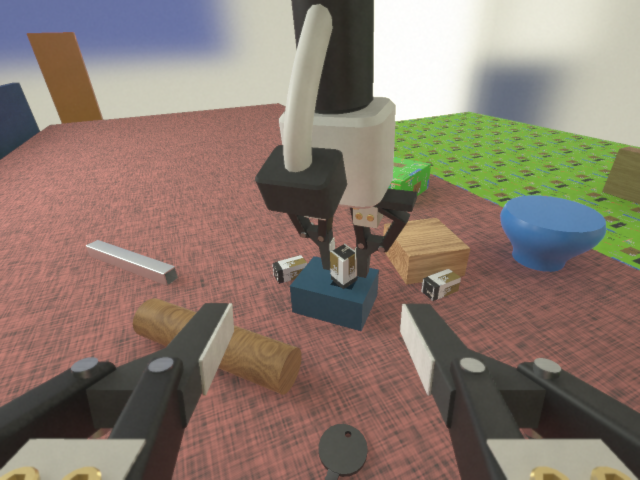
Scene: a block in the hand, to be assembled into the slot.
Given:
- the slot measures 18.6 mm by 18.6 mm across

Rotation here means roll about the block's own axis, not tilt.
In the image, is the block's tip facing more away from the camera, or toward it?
away

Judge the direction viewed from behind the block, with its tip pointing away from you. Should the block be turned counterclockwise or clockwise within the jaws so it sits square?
counterclockwise
